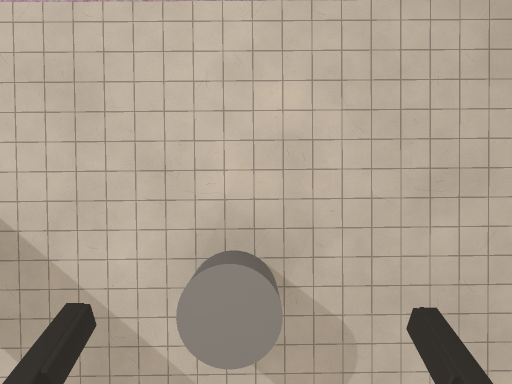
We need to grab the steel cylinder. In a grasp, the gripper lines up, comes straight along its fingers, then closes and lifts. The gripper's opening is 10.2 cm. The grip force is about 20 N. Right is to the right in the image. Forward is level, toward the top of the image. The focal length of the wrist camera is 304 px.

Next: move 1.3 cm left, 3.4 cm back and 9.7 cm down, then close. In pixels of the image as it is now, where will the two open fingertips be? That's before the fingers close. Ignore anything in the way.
[153, 302] and [311, 304]

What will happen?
It's held firmly, and lifts cleanly.

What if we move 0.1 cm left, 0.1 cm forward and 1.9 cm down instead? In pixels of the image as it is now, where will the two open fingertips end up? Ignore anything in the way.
[117, 290] and [380, 293]

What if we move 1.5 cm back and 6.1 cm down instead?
[155, 293] and [349, 296]

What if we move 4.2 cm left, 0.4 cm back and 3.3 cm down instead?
[37, 290] and [273, 293]

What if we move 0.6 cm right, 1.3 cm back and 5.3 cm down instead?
[161, 295] and [366, 297]
